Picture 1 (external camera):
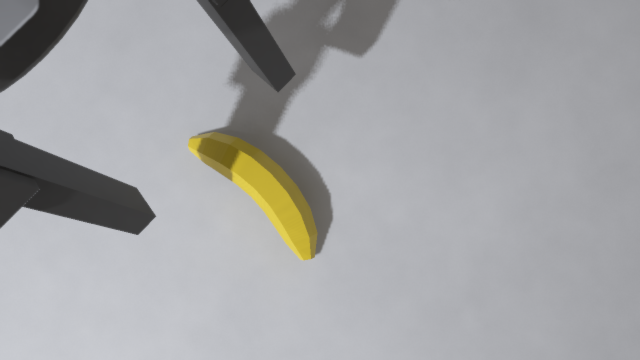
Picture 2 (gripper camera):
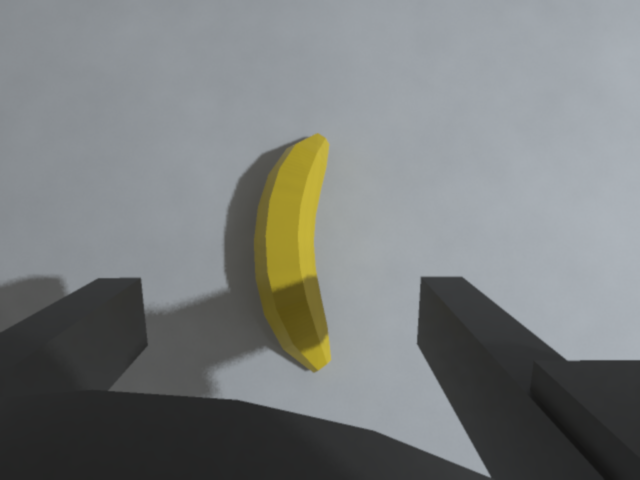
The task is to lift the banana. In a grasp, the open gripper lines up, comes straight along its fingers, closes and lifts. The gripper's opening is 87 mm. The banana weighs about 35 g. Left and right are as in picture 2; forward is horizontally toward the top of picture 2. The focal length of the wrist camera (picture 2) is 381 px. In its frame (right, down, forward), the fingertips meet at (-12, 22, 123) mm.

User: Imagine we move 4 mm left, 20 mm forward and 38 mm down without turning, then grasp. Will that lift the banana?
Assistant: Yes

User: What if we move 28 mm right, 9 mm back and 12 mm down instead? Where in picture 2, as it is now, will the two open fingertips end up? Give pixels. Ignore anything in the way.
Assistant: (240, 339) and (489, 337)

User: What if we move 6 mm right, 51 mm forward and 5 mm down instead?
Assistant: (182, 168) and (421, 168)

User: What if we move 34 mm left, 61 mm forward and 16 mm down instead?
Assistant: (94, 154) and (314, 154)

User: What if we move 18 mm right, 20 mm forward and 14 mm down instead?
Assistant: (217, 257) and (452, 256)

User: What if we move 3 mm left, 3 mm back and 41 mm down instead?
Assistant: (180, 322) and (384, 321)

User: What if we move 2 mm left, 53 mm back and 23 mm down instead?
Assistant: (152, 468) and (401, 465)
